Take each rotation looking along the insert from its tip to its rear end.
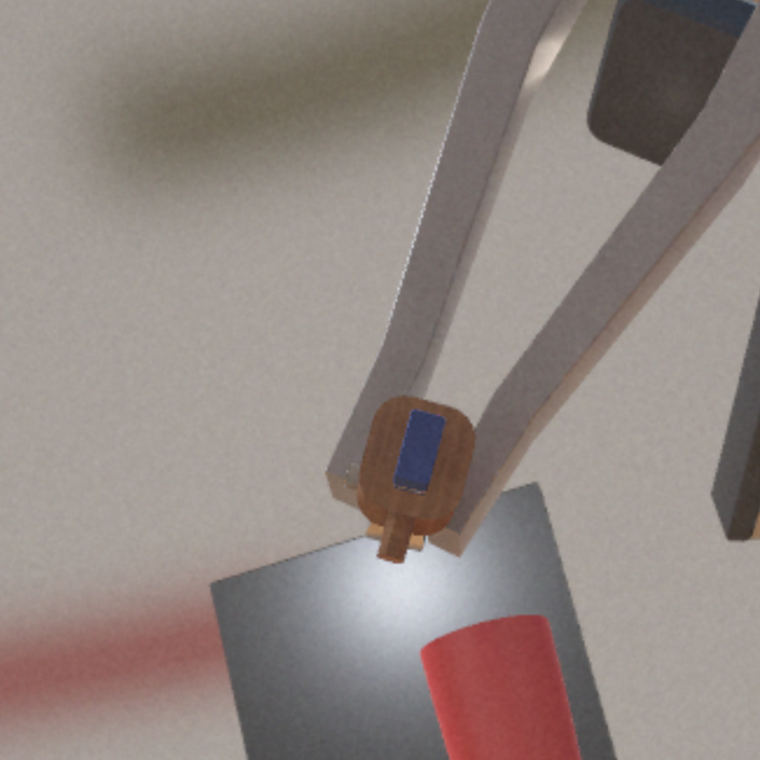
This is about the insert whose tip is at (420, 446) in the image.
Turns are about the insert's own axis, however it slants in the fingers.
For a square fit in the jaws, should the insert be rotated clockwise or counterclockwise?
clockwise
